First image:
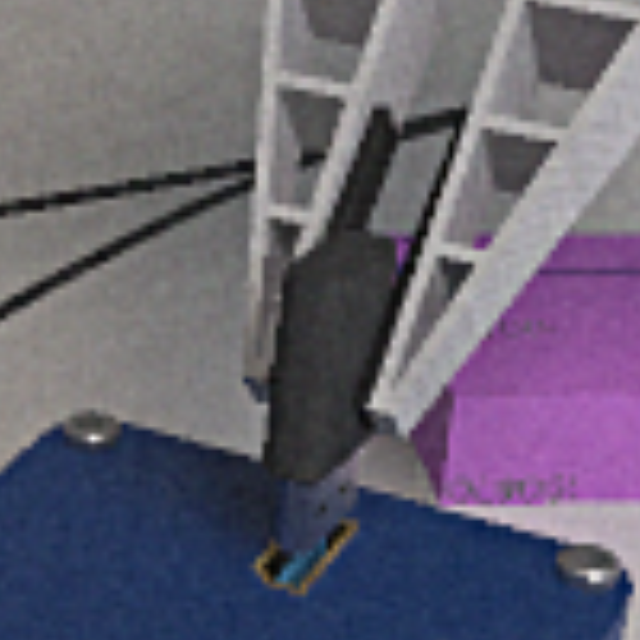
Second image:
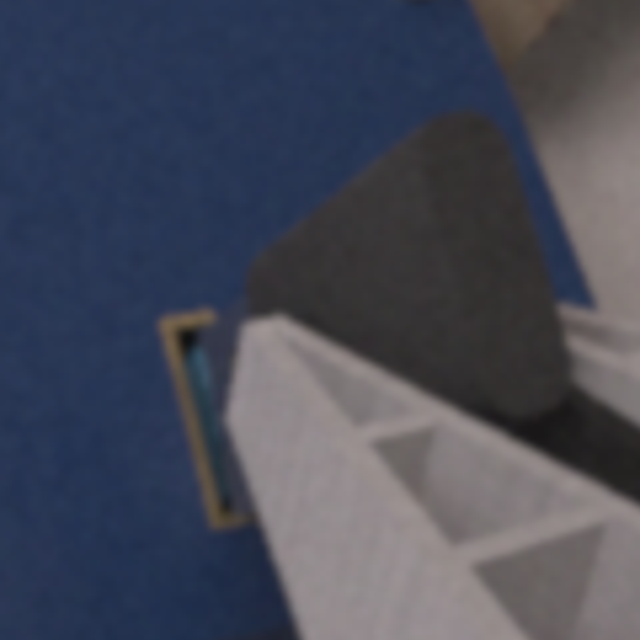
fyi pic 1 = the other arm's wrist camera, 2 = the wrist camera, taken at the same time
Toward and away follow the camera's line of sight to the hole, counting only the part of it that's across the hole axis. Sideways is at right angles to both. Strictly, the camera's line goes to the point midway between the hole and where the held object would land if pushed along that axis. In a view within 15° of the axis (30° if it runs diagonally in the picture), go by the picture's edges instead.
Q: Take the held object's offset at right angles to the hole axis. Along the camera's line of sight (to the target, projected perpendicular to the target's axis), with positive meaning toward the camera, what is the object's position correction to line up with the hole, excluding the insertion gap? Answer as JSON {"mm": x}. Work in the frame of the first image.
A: {"mm": 1.1}
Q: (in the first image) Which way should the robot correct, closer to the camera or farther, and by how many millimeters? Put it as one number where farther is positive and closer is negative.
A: -1.1 mm
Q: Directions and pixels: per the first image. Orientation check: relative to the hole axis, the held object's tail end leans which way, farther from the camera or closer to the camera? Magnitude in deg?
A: Farther, 7 deg
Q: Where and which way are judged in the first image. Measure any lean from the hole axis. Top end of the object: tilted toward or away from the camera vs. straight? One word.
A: away
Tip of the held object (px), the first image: (309, 530)
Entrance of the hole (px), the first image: (302, 550)
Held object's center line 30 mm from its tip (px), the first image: (342, 258)
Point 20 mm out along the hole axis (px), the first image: (318, 383)
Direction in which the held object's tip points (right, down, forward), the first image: [-0.07, 0.86, 0.51]
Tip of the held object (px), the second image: (242, 419)
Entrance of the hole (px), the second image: (227, 414)
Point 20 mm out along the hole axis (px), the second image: (364, 288)
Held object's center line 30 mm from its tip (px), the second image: (492, 261)
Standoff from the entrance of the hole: 1.9 mm
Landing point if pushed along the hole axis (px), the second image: (230, 429)
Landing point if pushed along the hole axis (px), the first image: (307, 545)
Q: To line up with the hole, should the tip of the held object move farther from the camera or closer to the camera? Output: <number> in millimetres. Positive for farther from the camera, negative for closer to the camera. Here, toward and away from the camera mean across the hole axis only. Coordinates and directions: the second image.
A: 0.6
